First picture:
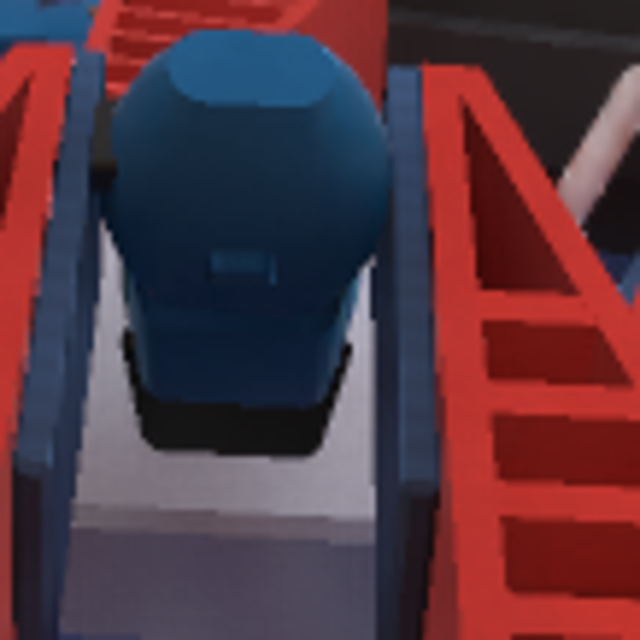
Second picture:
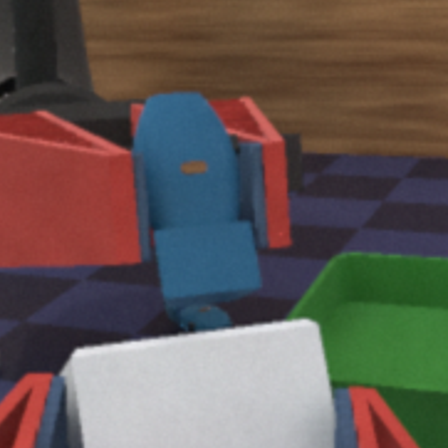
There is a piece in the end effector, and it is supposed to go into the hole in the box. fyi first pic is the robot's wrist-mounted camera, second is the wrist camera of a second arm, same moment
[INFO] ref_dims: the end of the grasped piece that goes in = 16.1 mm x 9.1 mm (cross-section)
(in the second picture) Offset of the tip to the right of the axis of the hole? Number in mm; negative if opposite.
0.0
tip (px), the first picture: x=236, y=343
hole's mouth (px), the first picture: x=234, y=391
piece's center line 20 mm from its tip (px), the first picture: x=244, y=194
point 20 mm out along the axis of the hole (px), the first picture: x=241, y=253
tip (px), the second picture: x=208, y=298
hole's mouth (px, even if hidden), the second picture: x=216, y=344
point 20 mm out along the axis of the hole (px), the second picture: x=195, y=224
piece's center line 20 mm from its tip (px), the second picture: x=188, y=180
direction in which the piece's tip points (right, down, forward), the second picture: [0.17, 0.97, -0.18]
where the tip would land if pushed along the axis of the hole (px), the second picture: x=216, y=344
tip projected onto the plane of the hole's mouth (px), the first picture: x=234, y=391
